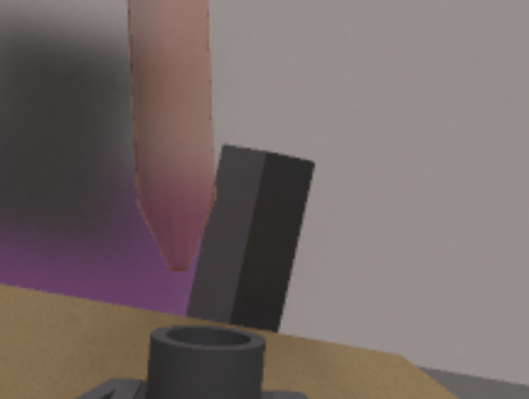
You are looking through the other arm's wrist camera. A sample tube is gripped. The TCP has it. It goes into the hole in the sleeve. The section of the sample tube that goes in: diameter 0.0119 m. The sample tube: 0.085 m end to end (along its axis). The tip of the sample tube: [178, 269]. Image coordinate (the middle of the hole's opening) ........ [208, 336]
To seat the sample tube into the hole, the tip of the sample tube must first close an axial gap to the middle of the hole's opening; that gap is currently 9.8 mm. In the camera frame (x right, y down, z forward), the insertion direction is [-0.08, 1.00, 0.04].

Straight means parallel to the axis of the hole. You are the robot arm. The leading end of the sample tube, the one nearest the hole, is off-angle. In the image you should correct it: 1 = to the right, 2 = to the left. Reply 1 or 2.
2
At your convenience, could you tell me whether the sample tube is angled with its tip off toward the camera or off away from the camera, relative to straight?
Away
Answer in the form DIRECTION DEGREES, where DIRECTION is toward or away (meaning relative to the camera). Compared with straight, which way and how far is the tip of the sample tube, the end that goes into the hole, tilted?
away 4.7
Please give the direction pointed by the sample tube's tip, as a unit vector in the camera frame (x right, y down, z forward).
[0.02, 0.99, 0.13]
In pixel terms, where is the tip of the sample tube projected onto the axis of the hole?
[213, 273]
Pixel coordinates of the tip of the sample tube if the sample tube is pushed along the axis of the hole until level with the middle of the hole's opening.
[174, 332]
